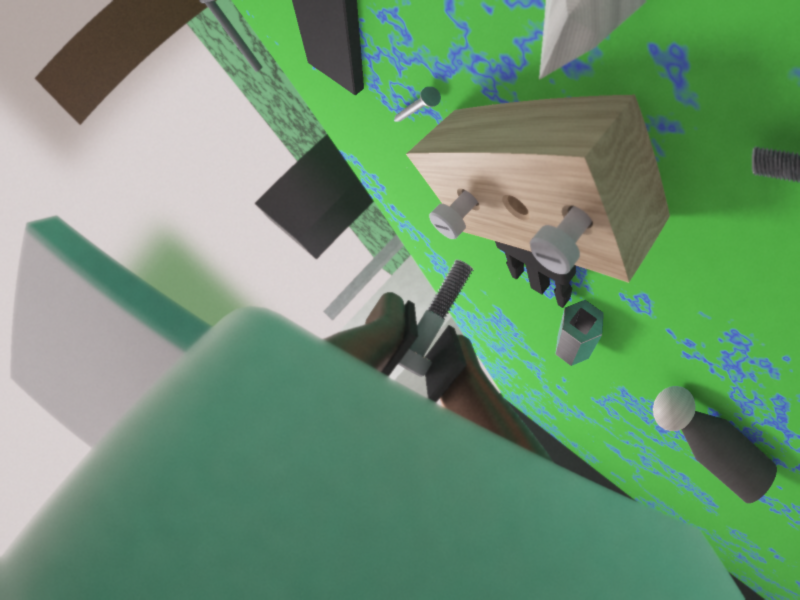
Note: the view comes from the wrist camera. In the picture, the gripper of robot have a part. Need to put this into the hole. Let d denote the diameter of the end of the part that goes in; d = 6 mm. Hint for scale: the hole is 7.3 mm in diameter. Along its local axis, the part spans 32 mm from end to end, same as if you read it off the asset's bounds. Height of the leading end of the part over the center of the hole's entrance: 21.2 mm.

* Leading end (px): (464, 264)
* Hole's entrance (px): (515, 207)
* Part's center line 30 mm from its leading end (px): (408, 360)
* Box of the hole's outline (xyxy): [505, 197, 526, 217]
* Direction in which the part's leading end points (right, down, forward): [0.51, -0.86, 0.07]
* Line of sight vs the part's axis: 77 degrees
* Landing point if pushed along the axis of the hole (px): (511, 212)
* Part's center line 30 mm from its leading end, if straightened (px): (389, 346)
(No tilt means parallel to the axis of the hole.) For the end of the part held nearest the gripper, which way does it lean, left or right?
right
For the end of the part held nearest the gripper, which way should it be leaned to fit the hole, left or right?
left
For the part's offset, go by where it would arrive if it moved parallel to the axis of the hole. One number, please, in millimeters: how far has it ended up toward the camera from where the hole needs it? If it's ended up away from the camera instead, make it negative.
-4.2 mm
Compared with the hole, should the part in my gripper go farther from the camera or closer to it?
It should go closer to the camera.
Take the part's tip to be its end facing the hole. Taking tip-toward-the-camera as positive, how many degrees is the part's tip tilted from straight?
3 degrees
